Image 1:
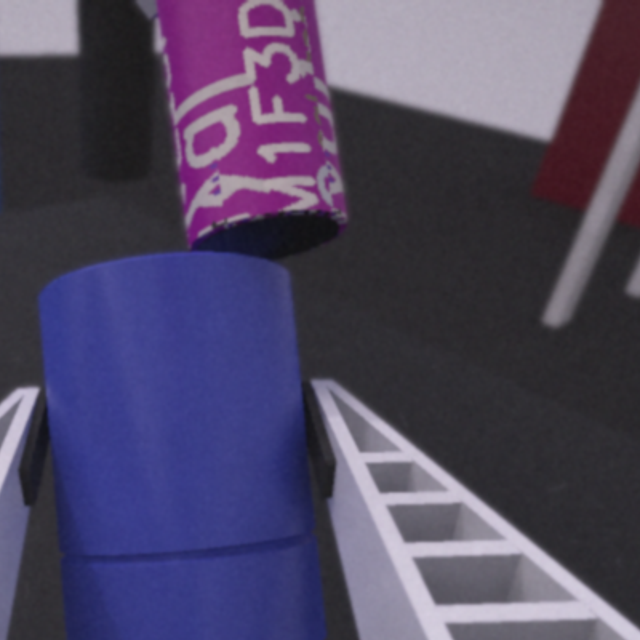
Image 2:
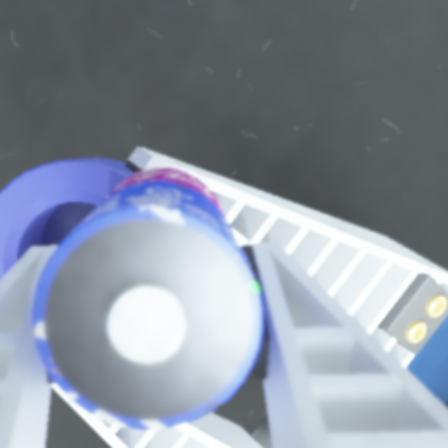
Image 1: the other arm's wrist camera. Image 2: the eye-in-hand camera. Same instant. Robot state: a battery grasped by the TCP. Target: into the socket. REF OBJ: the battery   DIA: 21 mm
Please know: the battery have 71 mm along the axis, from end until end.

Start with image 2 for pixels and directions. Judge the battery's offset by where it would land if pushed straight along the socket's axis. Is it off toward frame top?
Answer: Yes
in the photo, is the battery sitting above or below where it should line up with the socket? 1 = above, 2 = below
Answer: 1
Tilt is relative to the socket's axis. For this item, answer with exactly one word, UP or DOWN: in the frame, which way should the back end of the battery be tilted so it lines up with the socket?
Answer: UP
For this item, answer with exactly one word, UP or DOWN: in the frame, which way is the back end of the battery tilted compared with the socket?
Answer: DOWN
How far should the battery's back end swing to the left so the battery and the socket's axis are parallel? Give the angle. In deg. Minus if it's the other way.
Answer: -1
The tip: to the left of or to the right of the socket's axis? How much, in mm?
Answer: Right, 15.3 mm
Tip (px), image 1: (267, 242)
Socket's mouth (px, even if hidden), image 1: (164, 290)
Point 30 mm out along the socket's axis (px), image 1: (146, 89)
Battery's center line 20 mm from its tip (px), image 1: (247, 96)
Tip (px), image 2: (163, 228)
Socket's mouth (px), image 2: (76, 263)
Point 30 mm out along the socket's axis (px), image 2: (54, 290)
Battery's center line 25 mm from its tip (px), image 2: (159, 250)
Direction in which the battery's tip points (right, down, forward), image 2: [0.02, -0.22, 0.98]
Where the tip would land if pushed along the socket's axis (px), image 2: (163, 227)
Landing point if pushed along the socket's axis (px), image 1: (270, 265)
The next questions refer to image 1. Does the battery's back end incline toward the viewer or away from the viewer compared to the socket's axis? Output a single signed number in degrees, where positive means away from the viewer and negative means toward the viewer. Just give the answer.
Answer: 0
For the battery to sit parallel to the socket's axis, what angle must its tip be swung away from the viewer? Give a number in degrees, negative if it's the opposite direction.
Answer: 0
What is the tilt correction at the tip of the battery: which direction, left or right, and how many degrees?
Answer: Left, 2°
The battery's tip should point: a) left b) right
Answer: a
